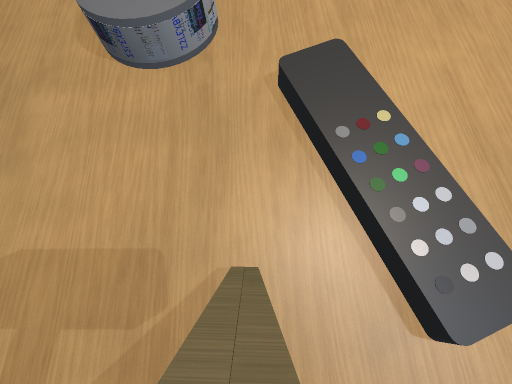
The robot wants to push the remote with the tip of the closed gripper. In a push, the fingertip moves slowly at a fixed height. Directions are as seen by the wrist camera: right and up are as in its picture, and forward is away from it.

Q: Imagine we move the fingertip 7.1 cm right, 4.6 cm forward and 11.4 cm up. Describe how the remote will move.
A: It slides, and turns clockwise by about 30° (seen from above).

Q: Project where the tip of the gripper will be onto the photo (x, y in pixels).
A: (366, 63)

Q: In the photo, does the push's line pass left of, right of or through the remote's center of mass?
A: Left of it
